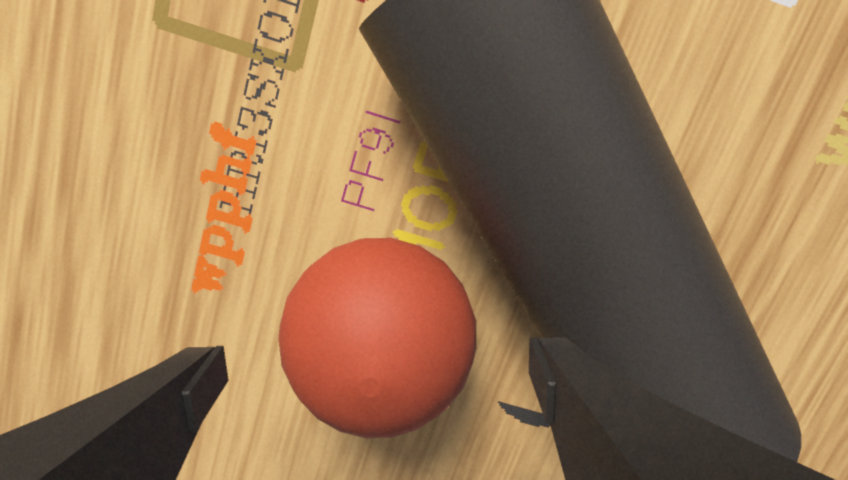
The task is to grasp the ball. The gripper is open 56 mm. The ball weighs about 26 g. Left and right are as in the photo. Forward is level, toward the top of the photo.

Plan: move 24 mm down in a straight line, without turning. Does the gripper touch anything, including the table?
Yes
